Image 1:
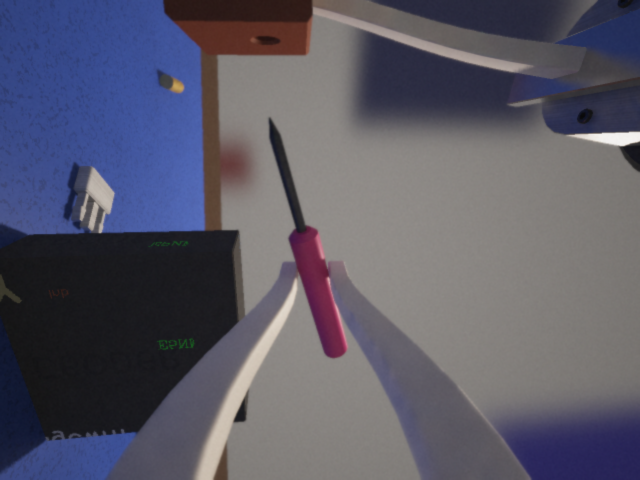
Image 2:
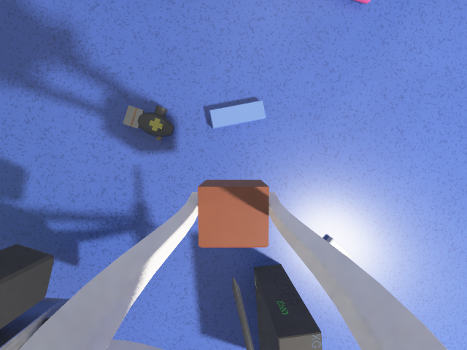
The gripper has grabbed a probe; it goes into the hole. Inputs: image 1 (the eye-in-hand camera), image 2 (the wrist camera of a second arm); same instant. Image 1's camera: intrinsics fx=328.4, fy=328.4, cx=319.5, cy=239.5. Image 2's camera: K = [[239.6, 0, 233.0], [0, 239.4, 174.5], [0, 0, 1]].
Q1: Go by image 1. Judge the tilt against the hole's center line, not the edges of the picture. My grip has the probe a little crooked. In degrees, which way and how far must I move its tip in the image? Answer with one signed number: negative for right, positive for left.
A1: -14°
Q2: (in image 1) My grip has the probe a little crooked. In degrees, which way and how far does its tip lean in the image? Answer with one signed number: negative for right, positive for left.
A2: 14°
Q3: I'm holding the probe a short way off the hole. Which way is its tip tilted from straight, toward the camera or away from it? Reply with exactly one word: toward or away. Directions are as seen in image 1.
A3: toward
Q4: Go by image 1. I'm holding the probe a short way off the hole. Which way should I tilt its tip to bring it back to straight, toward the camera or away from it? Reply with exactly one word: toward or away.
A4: away
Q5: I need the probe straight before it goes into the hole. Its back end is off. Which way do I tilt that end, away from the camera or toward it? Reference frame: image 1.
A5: Toward the camera.
